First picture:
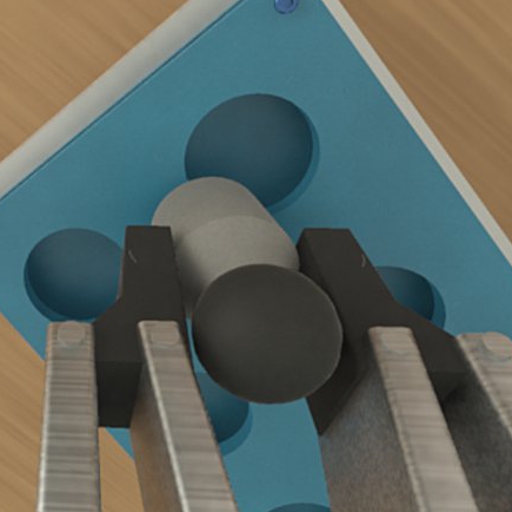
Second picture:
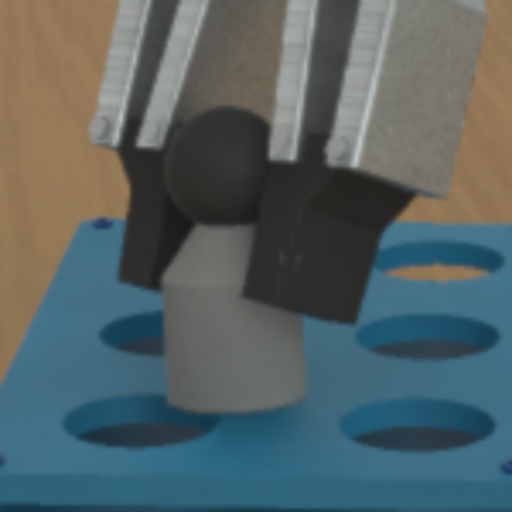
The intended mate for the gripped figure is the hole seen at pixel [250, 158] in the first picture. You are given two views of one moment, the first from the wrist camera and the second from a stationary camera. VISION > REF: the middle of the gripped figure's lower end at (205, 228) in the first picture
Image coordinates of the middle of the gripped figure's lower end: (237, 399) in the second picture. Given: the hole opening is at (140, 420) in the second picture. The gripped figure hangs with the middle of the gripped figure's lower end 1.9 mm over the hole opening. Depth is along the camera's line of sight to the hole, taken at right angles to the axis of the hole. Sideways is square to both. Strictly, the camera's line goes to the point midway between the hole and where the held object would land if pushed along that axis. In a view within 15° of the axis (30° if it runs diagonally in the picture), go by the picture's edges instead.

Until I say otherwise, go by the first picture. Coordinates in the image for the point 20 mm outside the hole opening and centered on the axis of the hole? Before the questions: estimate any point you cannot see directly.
(268, 180)
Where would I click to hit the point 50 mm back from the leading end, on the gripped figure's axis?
(274, 352)
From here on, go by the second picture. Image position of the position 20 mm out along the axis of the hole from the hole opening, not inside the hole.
(139, 319)
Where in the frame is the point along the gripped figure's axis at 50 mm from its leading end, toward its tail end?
(225, 138)
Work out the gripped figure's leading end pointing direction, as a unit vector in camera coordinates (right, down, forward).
[0.04, 0.99, 0.10]
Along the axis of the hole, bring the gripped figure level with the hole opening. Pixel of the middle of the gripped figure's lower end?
(237, 409)
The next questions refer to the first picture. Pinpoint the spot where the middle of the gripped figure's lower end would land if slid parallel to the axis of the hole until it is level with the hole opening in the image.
(204, 225)
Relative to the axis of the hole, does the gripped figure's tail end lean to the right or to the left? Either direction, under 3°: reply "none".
Right
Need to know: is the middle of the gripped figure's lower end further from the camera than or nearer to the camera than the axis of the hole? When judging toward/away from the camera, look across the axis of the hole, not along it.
Further
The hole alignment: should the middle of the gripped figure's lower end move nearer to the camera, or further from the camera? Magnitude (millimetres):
Nearer, 10 mm
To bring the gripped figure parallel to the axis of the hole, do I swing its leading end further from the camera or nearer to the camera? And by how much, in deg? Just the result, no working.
Further, 7°
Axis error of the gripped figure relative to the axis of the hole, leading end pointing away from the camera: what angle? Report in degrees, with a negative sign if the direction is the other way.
-7
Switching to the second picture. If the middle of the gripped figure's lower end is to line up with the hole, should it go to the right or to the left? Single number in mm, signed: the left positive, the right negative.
18
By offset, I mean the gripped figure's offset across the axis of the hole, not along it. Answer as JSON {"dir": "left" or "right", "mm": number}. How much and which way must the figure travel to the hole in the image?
{"dir": "left", "mm": 18}
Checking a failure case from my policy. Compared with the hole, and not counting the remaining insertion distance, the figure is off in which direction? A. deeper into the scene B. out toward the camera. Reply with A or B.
A
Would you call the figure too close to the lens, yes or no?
No
